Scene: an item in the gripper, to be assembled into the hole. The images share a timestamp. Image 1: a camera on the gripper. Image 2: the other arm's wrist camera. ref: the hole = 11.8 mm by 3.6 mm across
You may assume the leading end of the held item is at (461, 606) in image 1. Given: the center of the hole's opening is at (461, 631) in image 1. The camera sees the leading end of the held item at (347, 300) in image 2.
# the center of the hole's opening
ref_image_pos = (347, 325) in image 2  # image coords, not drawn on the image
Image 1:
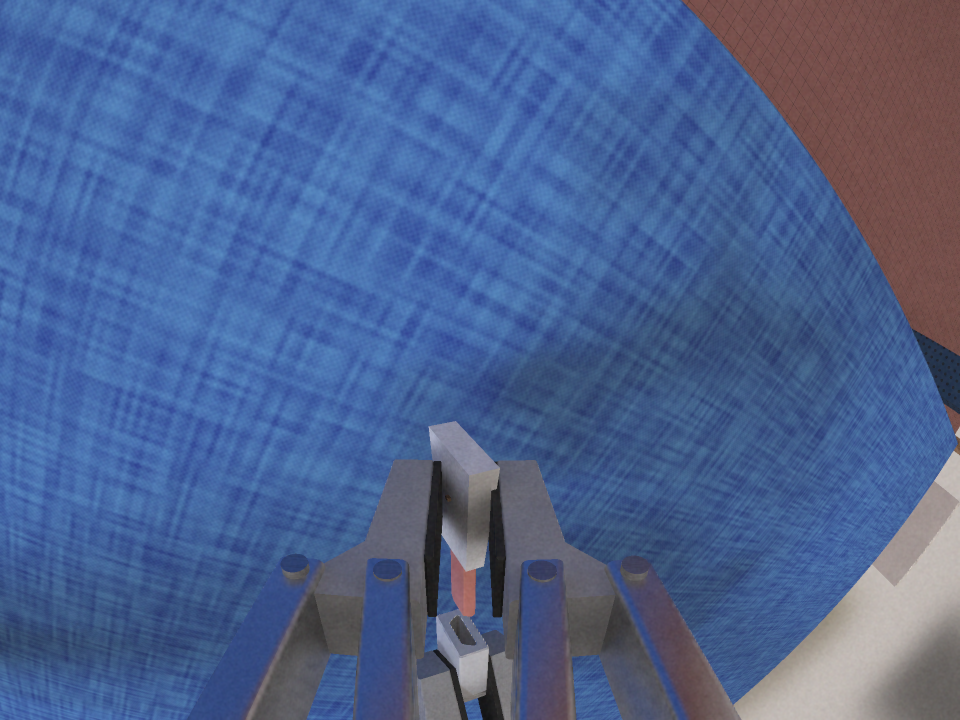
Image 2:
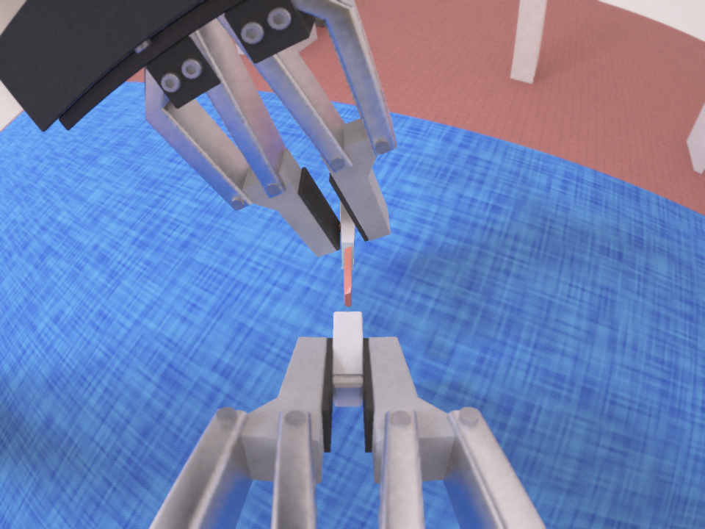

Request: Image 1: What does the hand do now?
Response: It's lined up and straight, so push it straight in.
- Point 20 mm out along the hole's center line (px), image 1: (461, 580)
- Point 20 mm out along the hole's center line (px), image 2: (347, 277)
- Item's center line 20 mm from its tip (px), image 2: (347, 256)
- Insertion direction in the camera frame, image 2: [0.00, 0.74, -0.67]
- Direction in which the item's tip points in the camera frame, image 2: [0.00, 0.74, -0.68]
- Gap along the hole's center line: 10.2 mm
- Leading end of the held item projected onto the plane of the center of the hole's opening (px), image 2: (347, 325)
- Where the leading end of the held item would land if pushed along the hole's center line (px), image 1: (461, 631)
